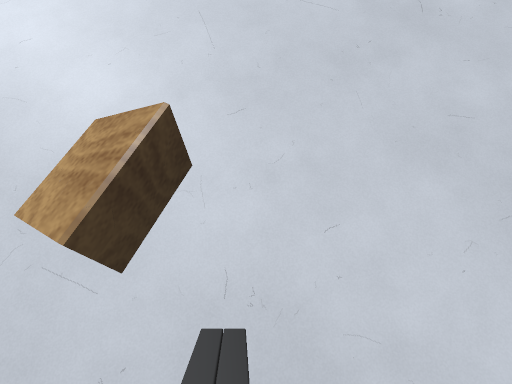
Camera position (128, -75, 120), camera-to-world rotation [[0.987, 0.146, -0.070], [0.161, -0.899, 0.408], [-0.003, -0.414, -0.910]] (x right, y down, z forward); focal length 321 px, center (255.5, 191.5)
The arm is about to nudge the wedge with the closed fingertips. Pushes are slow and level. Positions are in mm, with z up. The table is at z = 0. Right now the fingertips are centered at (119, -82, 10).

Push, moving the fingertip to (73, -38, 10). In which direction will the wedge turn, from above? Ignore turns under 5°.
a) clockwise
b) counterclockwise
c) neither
c

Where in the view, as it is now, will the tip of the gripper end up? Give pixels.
(127, 201)

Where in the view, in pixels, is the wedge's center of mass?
(108, 182)

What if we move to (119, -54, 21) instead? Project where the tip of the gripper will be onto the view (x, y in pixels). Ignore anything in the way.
(239, 256)
